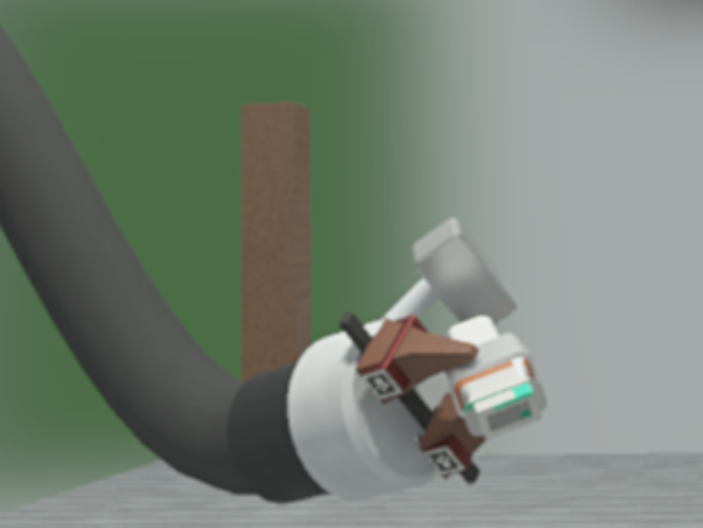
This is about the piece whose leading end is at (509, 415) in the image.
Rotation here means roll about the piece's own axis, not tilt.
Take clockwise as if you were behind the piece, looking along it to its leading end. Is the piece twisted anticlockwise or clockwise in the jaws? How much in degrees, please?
anticlockwise, 18°
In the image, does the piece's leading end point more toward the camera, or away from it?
toward
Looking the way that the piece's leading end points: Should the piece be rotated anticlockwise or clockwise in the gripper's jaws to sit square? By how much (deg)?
clockwise, 18°
